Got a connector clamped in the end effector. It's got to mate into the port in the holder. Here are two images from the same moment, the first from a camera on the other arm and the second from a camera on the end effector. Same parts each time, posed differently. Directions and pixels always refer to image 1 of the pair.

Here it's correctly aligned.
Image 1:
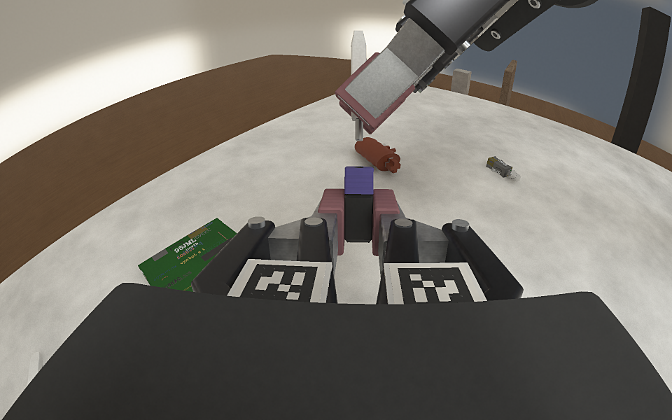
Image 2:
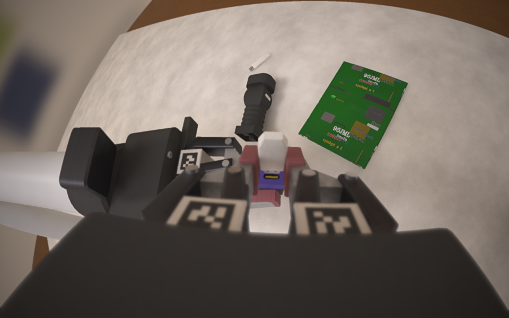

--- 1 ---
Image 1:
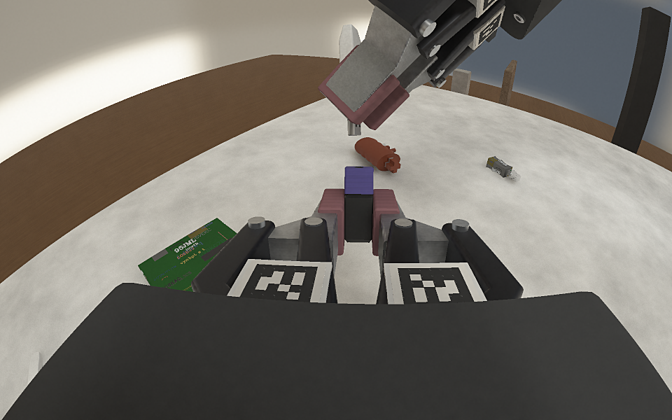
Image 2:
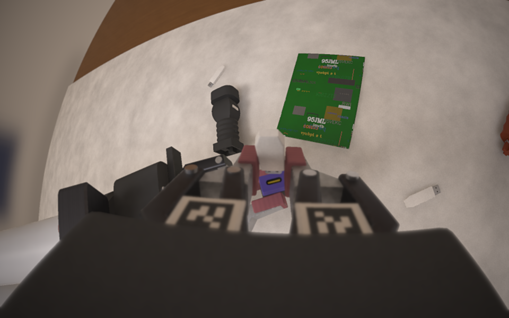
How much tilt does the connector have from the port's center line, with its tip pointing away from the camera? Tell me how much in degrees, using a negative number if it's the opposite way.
3
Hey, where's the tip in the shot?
(354, 135)
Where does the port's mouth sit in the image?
(359, 167)

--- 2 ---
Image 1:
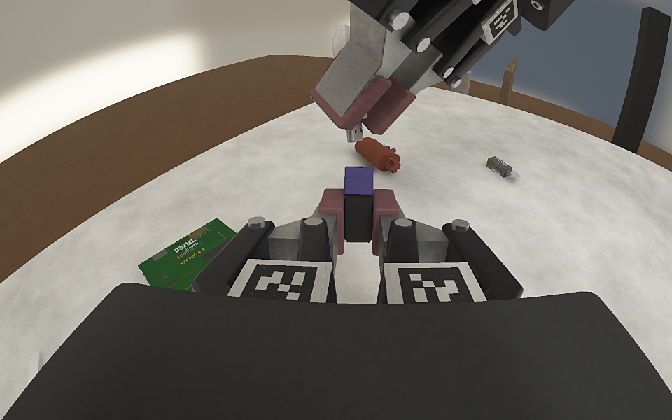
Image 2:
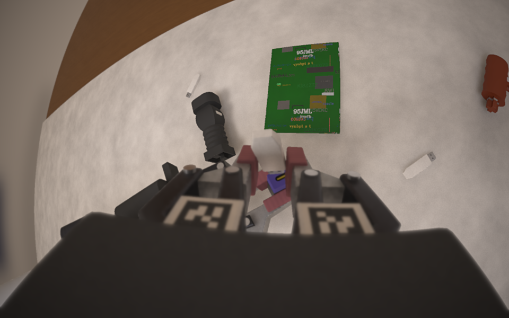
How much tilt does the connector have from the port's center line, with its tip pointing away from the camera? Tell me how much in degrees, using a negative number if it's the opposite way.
7
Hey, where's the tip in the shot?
(355, 141)
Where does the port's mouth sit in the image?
(359, 167)
